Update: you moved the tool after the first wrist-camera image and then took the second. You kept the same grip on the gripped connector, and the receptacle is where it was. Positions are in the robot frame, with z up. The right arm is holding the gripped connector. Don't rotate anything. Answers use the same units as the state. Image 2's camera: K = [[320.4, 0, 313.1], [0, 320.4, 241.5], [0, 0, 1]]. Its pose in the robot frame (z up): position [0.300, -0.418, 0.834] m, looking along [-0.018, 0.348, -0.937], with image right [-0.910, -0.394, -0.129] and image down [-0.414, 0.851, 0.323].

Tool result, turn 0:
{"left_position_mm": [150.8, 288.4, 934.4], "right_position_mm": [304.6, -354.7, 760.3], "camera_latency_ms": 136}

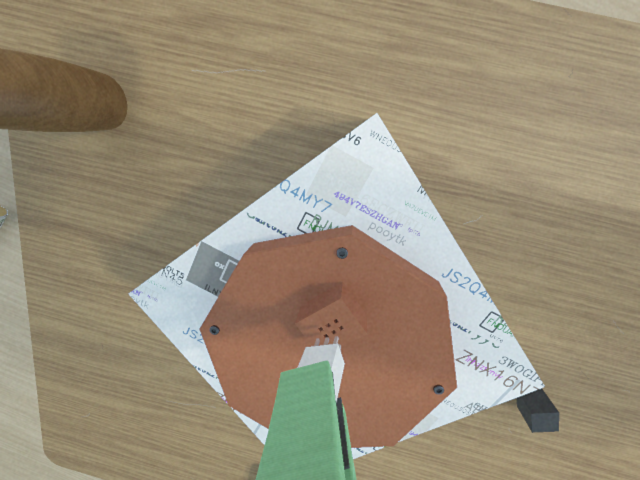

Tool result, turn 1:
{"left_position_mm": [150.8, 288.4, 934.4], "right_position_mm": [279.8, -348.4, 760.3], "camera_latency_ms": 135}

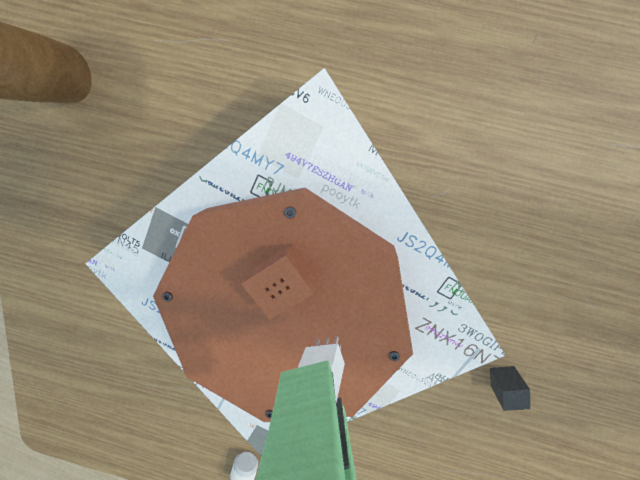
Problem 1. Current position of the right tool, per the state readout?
[279.8, -348.4, 760.3]
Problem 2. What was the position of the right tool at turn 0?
[304.6, -354.7, 760.3]
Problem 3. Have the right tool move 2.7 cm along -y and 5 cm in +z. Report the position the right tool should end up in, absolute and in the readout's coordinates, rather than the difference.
[279.8, -375.4, 810.3]
